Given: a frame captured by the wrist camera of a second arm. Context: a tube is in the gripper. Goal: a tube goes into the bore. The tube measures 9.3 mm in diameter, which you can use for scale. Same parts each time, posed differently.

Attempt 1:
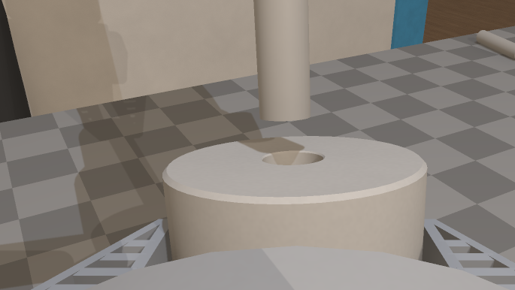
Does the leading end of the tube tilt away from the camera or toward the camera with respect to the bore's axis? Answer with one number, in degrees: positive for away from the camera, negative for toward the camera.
0
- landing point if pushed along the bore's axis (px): (286, 150)
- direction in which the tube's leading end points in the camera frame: [0.03, 0.94, 0.33]

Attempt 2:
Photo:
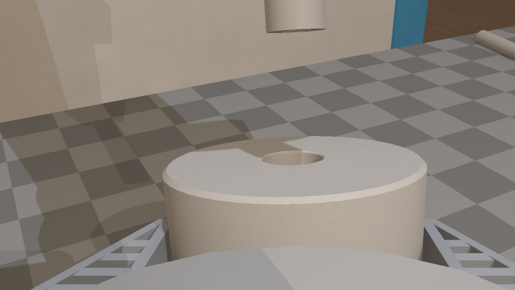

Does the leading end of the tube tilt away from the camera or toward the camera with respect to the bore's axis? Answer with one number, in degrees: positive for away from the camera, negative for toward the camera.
-2
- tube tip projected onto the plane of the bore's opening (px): (299, 162)
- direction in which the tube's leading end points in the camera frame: [0.05, 0.95, 0.30]

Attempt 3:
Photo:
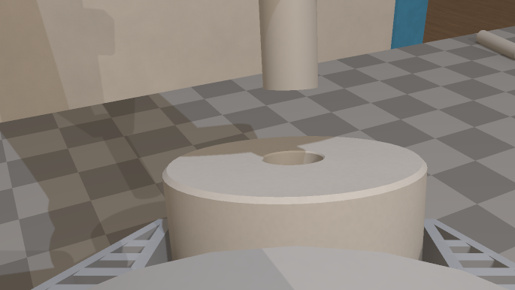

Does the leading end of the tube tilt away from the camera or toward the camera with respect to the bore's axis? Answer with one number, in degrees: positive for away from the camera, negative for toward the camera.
0
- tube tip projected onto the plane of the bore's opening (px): (292, 157)
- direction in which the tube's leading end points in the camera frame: [0.03, 0.94, 0.33]

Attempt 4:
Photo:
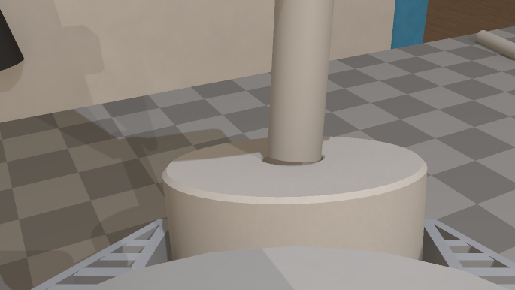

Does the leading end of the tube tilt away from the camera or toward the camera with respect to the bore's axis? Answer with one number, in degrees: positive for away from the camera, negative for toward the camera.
-1
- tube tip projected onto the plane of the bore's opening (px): (294, 159)
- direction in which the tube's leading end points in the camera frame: [-0.07, 0.95, 0.31]

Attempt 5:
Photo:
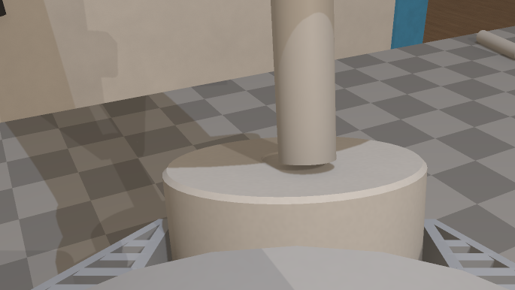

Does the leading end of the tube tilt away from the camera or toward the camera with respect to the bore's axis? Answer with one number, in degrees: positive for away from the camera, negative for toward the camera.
-3
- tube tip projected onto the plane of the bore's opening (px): (307, 168)
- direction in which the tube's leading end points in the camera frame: [0.04, 0.96, 0.29]
